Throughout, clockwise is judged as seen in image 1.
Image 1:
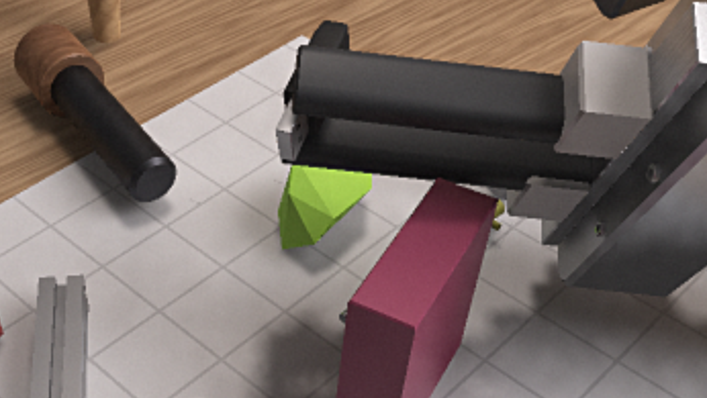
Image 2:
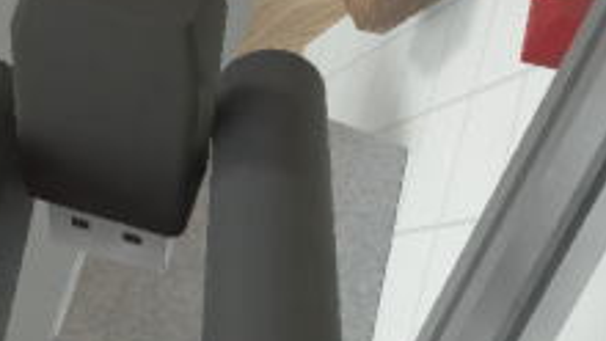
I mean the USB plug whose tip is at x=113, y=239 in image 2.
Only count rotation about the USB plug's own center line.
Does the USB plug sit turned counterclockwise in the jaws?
Yes
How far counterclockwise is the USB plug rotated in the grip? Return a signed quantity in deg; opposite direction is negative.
15.4
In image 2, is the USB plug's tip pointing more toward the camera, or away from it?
Away
